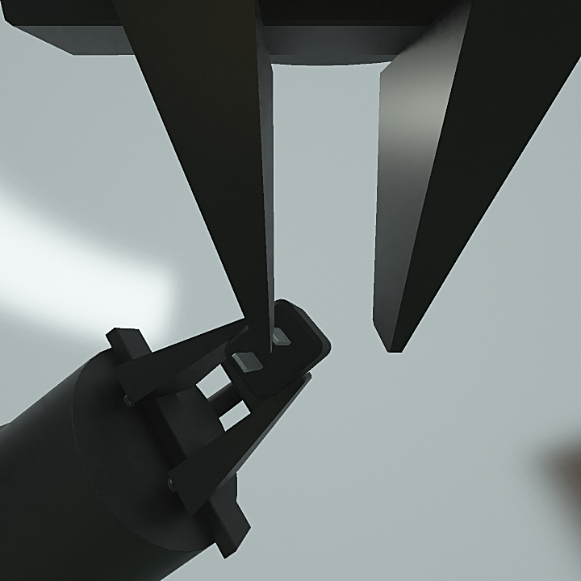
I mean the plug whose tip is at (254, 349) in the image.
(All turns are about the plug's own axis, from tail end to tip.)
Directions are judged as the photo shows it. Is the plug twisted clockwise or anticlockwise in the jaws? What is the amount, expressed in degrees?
Anticlockwise, 4°
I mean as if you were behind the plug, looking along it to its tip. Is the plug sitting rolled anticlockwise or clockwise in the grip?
Clockwise
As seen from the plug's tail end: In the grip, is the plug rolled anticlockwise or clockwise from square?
Clockwise
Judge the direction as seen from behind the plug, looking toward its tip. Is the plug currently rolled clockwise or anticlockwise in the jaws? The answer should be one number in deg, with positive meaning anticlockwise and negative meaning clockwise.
-4
